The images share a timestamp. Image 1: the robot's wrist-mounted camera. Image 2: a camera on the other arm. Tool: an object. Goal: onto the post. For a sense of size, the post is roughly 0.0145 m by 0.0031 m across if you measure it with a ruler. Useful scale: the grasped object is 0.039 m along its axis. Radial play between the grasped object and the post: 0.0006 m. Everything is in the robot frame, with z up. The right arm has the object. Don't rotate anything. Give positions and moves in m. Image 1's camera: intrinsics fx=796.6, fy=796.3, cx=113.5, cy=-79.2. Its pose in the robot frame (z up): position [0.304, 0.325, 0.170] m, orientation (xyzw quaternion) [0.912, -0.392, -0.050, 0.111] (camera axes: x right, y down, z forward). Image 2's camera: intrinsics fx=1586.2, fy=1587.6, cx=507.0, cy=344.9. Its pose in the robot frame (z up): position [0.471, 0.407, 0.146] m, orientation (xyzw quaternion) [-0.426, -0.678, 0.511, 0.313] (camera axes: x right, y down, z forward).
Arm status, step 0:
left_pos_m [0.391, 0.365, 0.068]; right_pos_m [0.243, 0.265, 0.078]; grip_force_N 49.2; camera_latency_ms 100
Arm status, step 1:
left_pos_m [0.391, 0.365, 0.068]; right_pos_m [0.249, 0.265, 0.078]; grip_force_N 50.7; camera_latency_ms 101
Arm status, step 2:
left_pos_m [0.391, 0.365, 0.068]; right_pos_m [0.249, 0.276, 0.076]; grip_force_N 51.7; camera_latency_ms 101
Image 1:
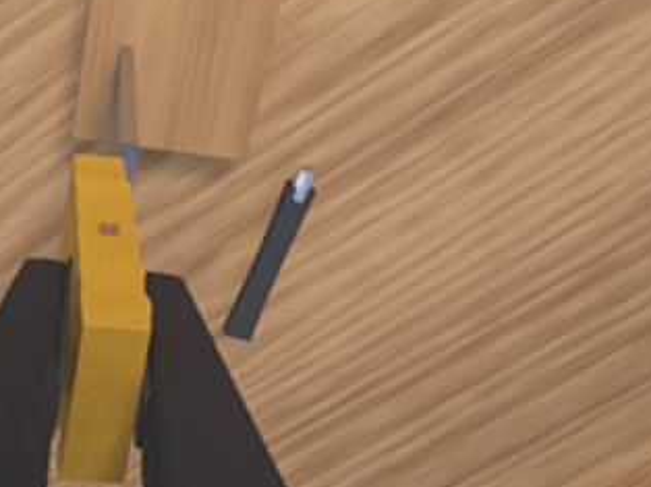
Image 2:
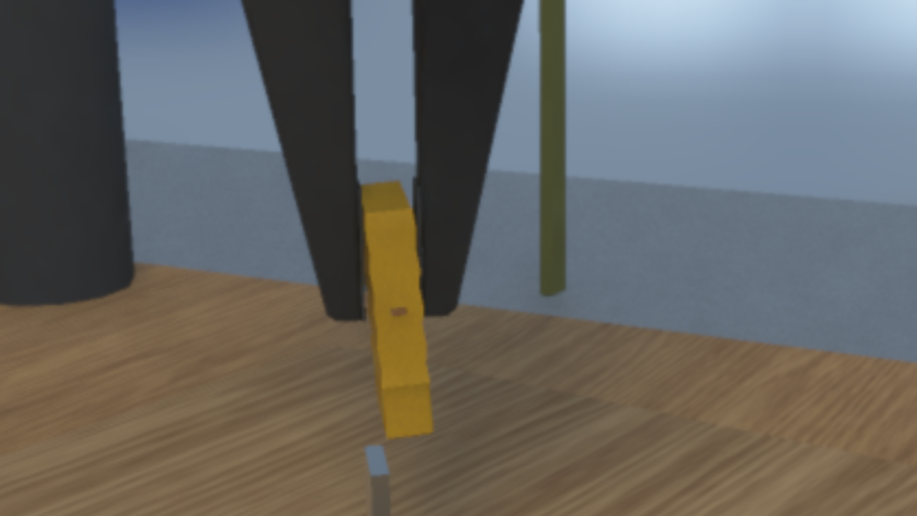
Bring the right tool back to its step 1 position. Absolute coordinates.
[0.249, 0.265, 0.078]

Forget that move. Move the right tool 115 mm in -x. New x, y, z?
[0.134, 0.276, 0.076]

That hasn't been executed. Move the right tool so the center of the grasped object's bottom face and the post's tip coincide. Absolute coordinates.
[0.253, 0.273, 0.069]

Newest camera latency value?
101 ms
